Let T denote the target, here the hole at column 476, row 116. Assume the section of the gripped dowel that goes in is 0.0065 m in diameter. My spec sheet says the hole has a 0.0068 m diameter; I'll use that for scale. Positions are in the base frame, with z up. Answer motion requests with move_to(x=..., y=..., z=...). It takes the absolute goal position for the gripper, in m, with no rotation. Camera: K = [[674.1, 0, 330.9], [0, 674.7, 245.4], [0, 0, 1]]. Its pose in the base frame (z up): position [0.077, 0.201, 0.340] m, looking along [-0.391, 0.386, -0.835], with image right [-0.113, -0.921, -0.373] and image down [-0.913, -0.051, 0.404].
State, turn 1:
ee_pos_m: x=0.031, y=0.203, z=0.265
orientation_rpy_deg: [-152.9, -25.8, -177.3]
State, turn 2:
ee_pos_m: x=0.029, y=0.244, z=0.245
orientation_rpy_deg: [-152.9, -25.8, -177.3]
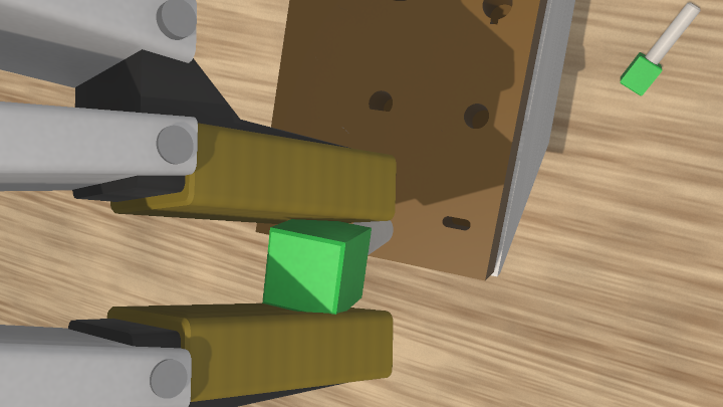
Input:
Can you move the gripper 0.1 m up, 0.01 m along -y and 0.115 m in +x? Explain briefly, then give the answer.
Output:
Now at x=0.029, y=0.244, z=0.245
Move by x=0.115, y=-0.010, z=0.100
x: 0.029 + 0.115 = 0.144
y: 0.244 - 0.010 = 0.234
z: 0.245 + 0.100 = 0.345
Answer: move_to(x=0.144, y=0.234, z=0.345)
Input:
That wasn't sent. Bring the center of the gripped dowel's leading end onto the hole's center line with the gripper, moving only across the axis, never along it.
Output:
move_to(x=0.055, y=0.233, z=0.235)
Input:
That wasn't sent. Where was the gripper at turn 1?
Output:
x=0.031, y=0.203, z=0.265
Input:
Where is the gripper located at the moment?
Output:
x=0.029, y=0.244, z=0.245
